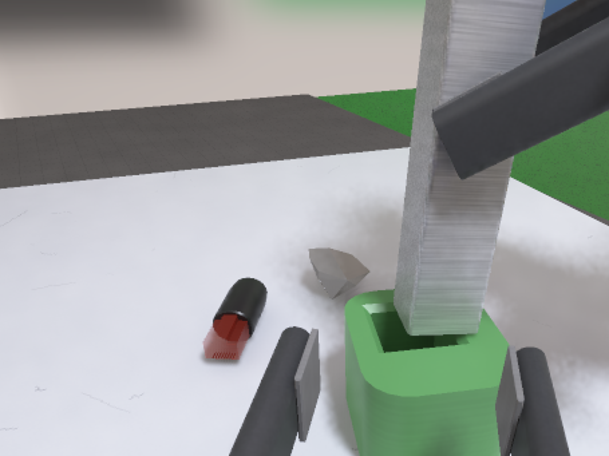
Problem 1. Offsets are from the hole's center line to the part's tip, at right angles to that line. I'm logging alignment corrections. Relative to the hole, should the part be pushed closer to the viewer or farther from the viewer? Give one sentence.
It should be pushed closer to the viewer.

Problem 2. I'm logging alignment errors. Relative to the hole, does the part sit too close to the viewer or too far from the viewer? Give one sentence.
It sits too far from the viewer.

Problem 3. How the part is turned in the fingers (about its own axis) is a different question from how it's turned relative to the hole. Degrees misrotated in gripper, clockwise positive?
-17°

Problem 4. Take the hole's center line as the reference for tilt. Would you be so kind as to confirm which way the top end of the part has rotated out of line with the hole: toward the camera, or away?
Away

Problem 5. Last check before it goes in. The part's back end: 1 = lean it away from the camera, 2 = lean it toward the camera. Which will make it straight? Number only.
2

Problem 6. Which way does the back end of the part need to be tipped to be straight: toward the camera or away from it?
The back end needs to be tipped toward the camera.

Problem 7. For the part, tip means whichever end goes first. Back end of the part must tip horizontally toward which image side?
Left

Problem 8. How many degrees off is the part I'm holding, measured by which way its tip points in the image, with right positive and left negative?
-3°

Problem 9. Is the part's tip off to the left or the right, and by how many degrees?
The left, 3°

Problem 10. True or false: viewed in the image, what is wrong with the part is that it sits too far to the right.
True

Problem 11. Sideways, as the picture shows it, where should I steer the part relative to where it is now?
Further left

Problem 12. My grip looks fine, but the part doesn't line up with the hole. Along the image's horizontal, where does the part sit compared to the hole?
To the right of it.
